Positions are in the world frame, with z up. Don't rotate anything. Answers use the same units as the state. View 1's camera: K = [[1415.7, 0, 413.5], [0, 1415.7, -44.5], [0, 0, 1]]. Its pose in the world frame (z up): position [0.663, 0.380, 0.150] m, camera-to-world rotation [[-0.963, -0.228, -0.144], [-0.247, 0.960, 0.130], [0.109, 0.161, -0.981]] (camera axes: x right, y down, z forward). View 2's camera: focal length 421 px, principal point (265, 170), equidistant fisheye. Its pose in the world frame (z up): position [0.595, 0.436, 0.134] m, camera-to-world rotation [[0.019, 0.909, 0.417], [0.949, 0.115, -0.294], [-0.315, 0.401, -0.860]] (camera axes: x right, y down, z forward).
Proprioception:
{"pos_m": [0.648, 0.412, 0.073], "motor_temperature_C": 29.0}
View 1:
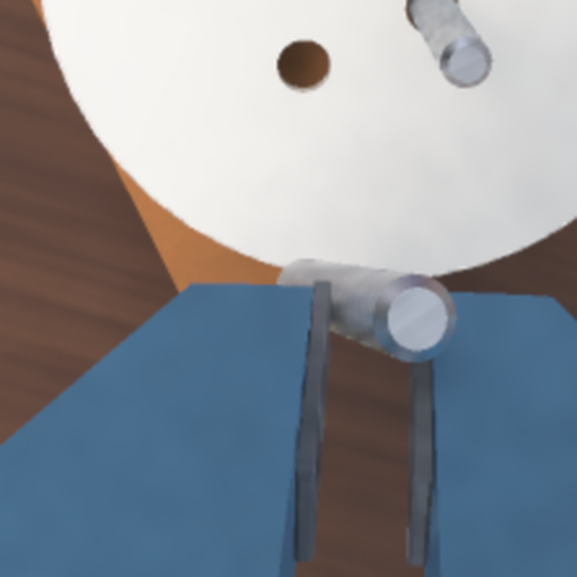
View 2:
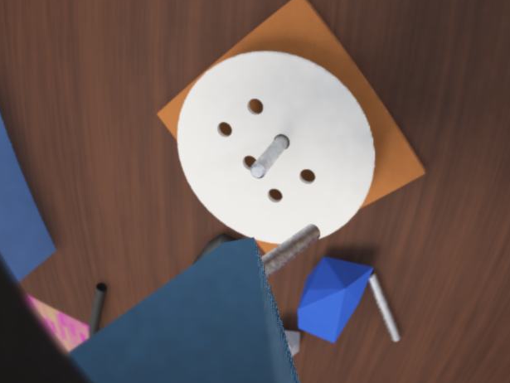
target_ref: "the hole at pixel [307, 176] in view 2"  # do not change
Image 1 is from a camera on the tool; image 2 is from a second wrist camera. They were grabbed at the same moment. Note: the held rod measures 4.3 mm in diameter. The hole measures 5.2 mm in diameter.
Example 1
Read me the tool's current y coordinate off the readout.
0.412 m
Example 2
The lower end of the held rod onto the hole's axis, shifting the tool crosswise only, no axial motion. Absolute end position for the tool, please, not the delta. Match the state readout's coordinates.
[0.649, 0.403, 0.073]
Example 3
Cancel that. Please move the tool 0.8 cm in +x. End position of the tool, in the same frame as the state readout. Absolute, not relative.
[0.656, 0.412, 0.073]
